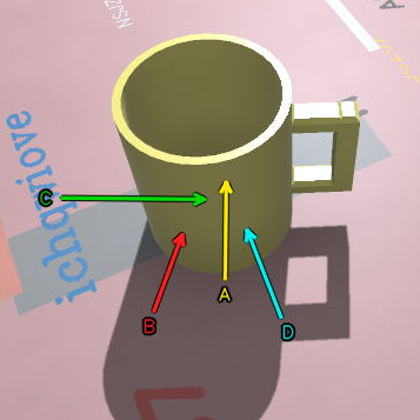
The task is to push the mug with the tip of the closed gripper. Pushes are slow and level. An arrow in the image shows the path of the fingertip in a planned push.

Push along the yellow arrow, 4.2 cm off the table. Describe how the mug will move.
It slides along with almost no turn.
